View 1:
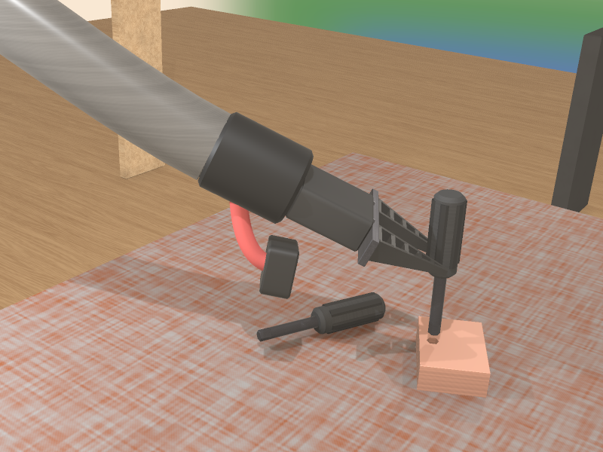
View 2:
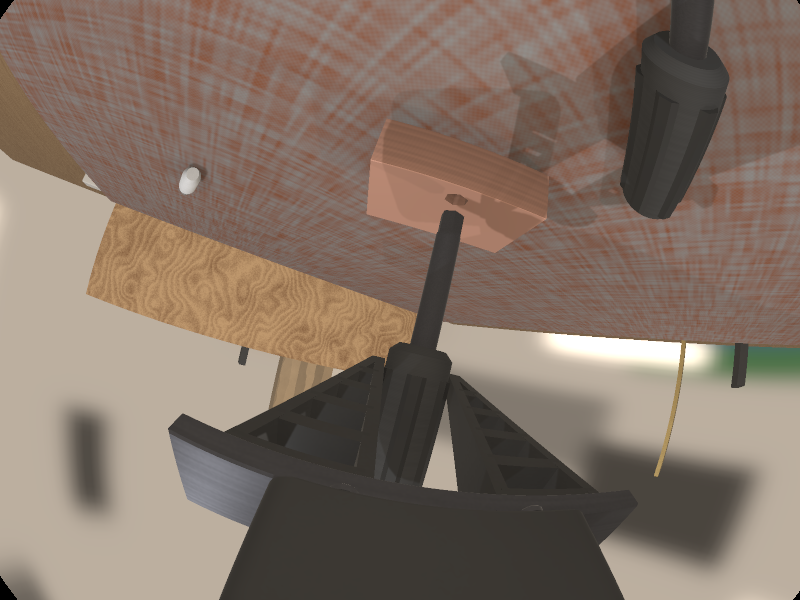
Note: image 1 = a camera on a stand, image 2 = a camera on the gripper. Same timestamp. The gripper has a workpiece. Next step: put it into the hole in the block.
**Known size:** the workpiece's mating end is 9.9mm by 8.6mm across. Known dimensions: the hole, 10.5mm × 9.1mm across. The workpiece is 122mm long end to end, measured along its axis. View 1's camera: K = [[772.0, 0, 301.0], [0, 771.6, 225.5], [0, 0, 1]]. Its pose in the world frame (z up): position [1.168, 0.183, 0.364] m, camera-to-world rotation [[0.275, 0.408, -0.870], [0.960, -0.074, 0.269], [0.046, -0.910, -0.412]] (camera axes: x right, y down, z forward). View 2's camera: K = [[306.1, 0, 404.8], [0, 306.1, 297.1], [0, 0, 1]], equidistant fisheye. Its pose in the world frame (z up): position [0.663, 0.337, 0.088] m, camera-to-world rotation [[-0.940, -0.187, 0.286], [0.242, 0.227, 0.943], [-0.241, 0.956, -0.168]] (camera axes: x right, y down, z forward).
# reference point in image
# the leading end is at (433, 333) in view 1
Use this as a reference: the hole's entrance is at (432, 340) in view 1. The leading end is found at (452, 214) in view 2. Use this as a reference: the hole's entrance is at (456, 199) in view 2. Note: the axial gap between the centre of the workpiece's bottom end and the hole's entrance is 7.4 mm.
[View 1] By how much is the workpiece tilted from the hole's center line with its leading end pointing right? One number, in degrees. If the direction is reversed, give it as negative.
1
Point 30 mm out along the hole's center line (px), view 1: (437, 309)
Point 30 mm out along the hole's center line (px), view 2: (441, 265)
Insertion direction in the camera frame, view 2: [0.24, -0.96, 0.17]
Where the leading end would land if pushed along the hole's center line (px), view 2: (456, 199)
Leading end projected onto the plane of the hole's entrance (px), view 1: (432, 340)
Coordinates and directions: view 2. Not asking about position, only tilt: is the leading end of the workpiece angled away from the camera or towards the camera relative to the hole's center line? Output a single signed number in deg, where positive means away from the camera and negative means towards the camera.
1
